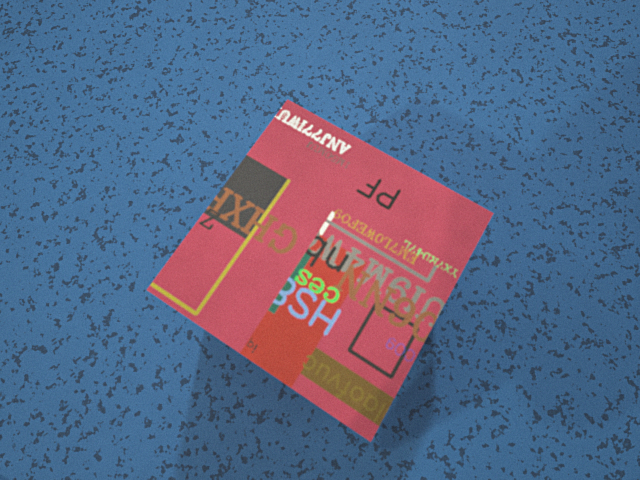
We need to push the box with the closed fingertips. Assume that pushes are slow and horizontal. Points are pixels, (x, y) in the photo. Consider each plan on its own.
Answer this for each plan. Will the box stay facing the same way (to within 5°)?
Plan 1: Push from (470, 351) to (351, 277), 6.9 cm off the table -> Yes.
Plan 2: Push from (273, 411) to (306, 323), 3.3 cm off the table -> Yes.
